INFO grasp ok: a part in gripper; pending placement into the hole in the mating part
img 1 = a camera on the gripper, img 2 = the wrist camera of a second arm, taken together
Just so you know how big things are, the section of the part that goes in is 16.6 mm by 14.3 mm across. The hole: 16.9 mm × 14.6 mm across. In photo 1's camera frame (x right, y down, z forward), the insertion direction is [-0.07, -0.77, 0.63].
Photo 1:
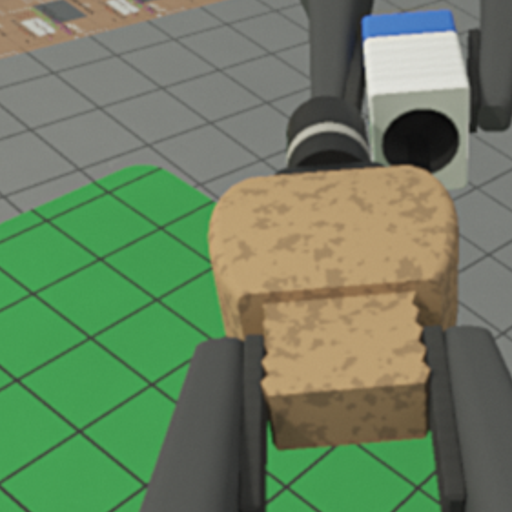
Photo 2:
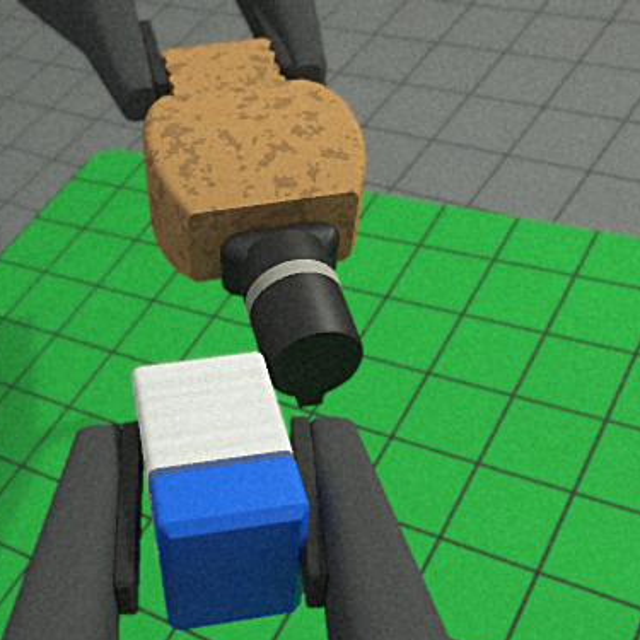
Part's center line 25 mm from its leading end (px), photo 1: [332, 205]
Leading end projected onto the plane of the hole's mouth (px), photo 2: [319, 375]
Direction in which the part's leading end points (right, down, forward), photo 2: [0.20, 0.82, -0.53]
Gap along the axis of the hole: 0.19 cm
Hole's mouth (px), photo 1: [420, 143]
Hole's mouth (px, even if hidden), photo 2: [200, 417]
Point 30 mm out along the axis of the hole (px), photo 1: [437, 250]
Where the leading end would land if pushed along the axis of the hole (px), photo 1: [326, 126]
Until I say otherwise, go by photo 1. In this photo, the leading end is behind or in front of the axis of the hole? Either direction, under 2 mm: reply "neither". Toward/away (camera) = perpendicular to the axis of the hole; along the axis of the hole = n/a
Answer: In front
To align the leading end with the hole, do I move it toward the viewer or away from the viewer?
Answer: Away
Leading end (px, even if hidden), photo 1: [326, 132]
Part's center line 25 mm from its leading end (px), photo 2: [275, 246]
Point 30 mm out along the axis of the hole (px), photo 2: [171, 289]
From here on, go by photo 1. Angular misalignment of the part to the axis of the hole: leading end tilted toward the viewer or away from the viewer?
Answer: Away
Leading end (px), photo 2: [315, 366]
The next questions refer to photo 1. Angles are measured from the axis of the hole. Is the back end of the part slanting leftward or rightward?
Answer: It slants rightward.
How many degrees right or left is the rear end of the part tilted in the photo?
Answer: 2° right.
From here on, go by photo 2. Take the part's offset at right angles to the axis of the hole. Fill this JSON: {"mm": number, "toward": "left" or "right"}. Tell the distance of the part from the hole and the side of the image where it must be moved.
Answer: {"mm": 17.7, "toward": "left"}
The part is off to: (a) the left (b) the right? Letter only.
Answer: b
